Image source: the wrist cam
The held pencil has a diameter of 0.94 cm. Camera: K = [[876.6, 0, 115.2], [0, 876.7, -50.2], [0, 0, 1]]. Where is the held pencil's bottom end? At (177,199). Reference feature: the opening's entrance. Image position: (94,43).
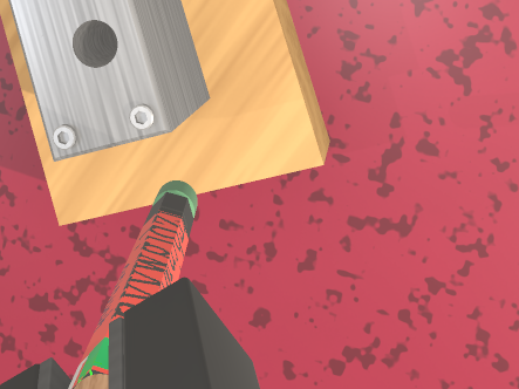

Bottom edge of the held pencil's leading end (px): (177,216)
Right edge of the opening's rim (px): (117,44)
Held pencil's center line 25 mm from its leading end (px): (166,229)
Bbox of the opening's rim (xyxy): [72, 20, 117, 67]
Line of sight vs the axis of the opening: 19°
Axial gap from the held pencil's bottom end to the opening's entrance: 9.4 mm
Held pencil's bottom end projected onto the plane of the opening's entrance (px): (186,189)
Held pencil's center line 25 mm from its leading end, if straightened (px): (150,233)
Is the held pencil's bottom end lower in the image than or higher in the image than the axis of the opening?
Lower
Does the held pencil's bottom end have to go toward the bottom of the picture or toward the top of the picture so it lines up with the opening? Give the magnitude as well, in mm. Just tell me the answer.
34.2 mm up
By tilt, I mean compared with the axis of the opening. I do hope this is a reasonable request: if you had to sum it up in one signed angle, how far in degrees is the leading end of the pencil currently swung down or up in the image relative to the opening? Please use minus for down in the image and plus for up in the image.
-2°
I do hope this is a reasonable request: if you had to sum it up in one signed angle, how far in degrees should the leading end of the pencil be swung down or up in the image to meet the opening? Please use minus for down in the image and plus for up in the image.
+2°
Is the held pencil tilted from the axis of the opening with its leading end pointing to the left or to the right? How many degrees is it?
8° left
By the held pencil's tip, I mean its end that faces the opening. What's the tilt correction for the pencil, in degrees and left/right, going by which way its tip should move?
8° right
